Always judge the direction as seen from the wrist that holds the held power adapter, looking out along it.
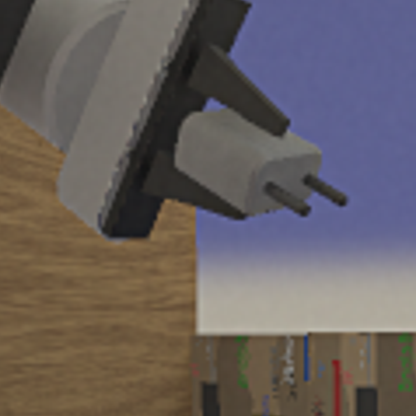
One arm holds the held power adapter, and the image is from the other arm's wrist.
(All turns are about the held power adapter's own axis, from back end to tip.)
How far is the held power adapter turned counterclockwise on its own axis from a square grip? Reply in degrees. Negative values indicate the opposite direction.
-16
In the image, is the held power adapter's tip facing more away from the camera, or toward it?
Toward
